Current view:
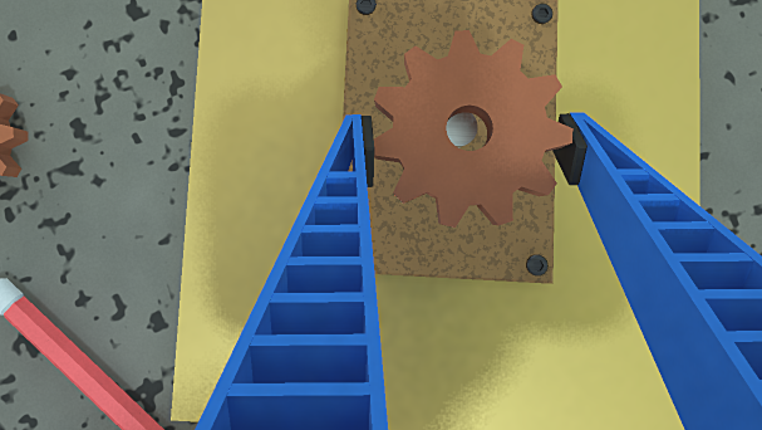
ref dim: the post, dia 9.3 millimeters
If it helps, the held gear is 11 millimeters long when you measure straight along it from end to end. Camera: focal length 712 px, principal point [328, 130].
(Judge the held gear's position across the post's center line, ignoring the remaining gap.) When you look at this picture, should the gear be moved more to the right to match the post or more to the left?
left

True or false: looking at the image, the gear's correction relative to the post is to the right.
False

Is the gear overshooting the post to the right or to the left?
right

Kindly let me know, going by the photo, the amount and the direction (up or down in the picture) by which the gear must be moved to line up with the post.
Up, 2 mm

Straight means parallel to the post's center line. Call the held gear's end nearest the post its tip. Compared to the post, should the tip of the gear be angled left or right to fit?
Left.
